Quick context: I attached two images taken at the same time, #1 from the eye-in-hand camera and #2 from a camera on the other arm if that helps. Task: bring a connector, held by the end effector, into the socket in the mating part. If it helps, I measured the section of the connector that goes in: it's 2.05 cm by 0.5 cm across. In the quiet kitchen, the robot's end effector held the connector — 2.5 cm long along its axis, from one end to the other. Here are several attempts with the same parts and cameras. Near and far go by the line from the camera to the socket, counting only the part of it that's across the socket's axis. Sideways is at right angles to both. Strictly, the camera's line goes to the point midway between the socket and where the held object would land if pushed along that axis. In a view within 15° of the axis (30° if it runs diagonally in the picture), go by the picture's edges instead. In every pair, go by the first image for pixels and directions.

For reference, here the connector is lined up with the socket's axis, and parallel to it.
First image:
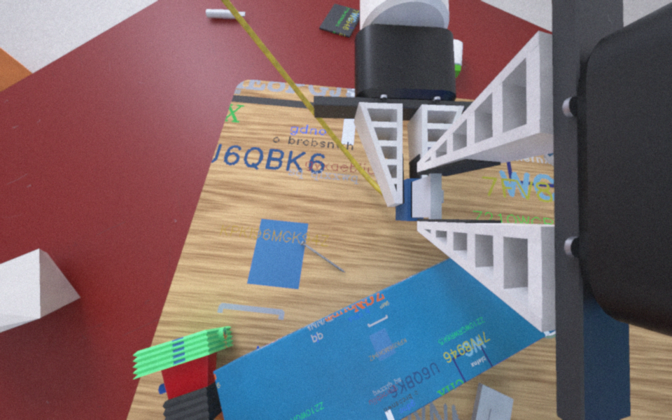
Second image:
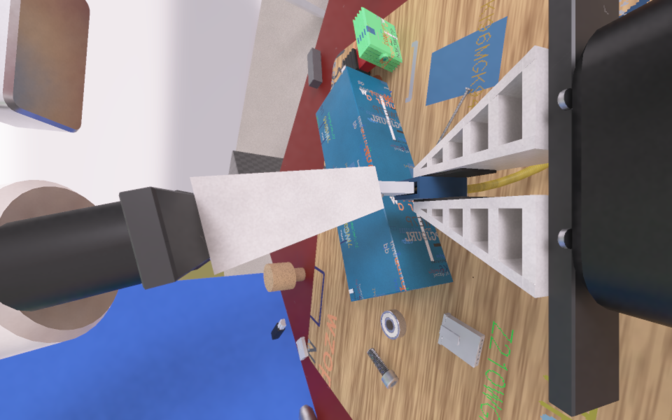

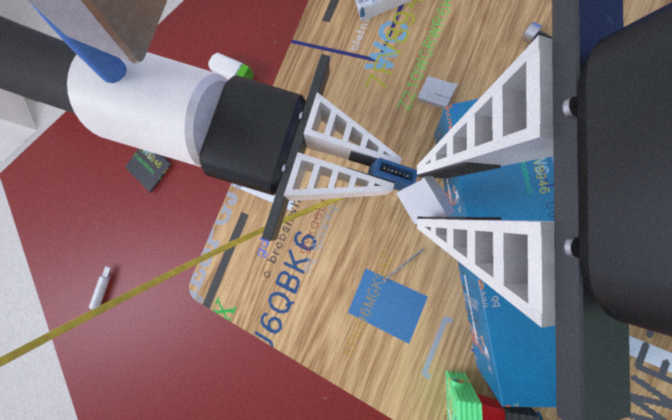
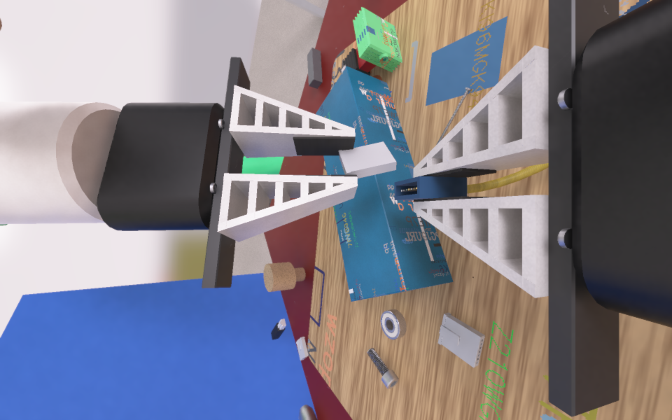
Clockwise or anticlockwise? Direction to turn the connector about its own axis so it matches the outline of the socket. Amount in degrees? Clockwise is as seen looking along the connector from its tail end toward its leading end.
43° anticlockwise
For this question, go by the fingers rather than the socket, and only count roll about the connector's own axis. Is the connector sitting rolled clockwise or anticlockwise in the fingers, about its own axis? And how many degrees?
29° anticlockwise
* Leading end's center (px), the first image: (408, 206)
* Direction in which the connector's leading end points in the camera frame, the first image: [-0.34, 0.22, 0.92]

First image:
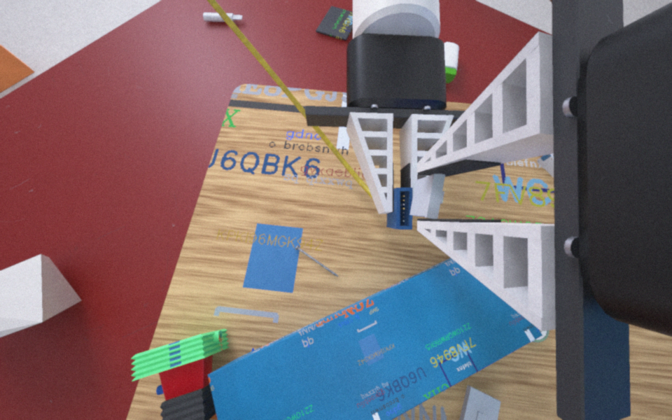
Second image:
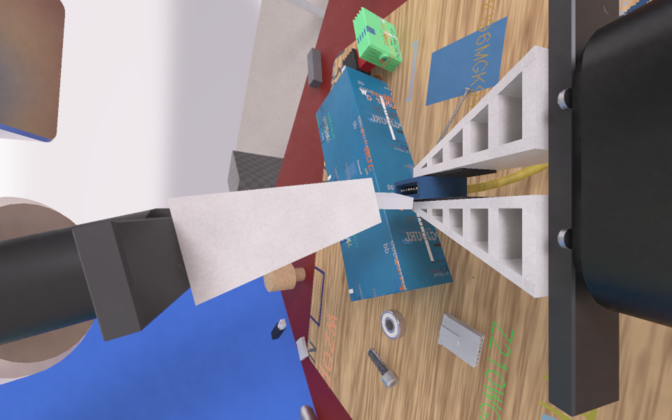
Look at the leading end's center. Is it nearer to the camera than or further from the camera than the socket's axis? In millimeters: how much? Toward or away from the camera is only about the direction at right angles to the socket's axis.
6.3 mm further
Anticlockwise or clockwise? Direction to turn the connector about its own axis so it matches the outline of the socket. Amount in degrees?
9° anticlockwise
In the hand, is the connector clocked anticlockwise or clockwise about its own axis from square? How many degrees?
9° clockwise
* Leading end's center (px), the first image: (416, 198)
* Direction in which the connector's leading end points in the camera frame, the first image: [-0.04, -0.01, 1.00]

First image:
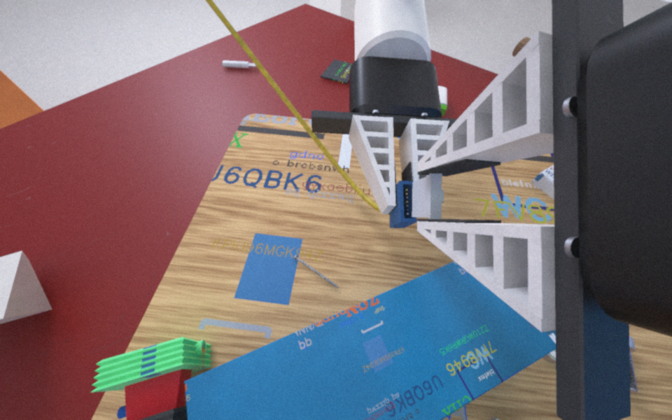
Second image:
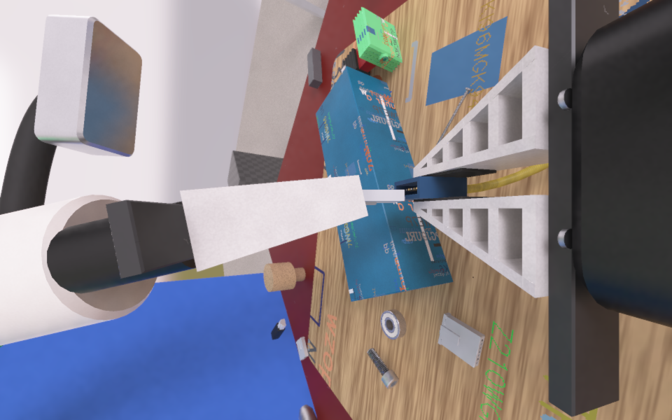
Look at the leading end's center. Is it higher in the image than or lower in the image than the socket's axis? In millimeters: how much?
0.1 mm lower
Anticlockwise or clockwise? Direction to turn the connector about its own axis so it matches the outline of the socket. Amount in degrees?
1° clockwise
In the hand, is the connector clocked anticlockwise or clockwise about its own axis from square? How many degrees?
1° clockwise
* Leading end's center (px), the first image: (416, 199)
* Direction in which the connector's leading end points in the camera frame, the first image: [-0.06, 0.02, 1.00]

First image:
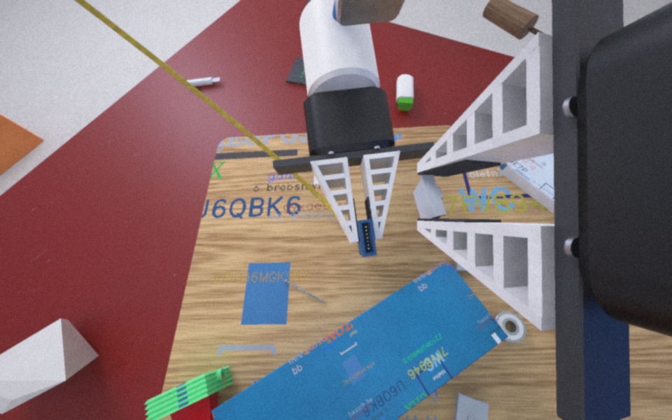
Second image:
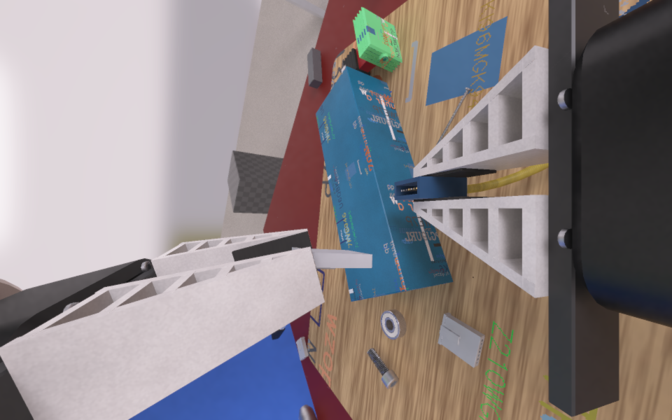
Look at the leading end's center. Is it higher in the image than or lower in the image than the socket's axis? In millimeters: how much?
17.7 mm higher
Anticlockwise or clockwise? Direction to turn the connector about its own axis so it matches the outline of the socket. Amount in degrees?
4° clockwise
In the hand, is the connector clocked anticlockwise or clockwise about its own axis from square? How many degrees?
13° anticlockwise
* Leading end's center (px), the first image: (422, 208)
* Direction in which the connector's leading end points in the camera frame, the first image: [0.11, 0.27, 0.96]

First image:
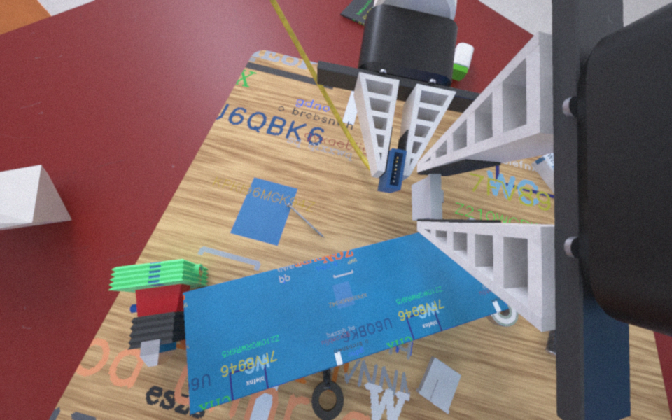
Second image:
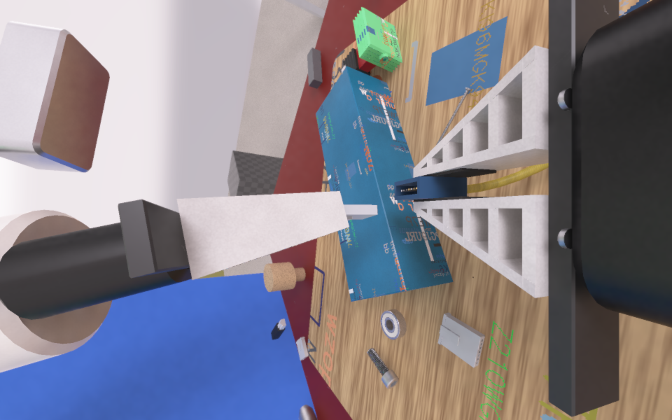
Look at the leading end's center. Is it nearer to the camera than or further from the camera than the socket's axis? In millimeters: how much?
0.1 mm further
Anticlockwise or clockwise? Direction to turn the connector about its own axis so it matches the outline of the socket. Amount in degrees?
9° clockwise
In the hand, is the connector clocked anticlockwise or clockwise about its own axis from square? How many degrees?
0°
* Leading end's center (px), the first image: (416, 202)
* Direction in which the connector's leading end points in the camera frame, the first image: [-0.07, 0.09, 0.99]
